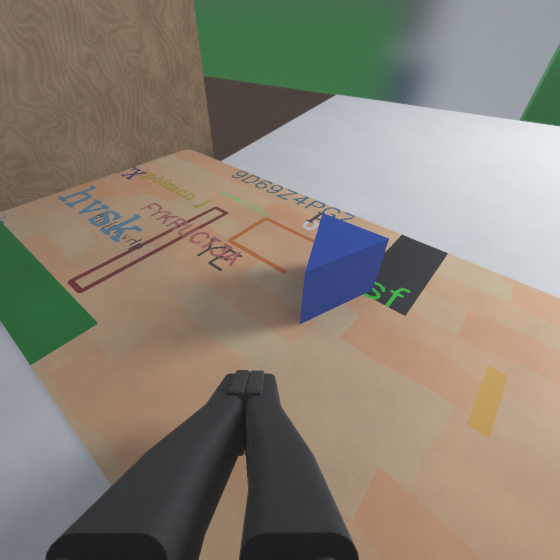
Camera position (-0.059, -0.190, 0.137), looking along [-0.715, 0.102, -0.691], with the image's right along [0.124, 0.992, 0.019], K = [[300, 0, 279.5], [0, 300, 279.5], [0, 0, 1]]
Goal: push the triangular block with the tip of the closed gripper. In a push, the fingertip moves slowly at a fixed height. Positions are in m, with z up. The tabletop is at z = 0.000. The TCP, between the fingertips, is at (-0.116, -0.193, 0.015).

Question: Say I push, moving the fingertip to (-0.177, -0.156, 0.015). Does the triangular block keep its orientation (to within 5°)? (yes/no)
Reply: no
